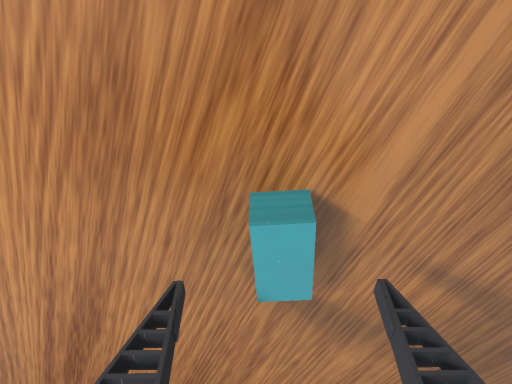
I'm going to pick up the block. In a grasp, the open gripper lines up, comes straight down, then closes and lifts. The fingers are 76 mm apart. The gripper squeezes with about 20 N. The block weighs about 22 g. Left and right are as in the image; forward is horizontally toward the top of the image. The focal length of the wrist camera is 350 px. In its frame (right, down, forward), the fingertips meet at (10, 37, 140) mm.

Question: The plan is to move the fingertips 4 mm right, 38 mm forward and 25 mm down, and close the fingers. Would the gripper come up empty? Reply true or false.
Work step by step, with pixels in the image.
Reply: Open fingertips: (191, 172) and (387, 171)
Their height above the table: 3 mm
Way in: clear.
Between the pads: nothing. They close 7 mm to the side of it.
Answer: true

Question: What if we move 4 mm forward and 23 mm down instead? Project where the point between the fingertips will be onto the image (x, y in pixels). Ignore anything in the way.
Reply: (277, 236)
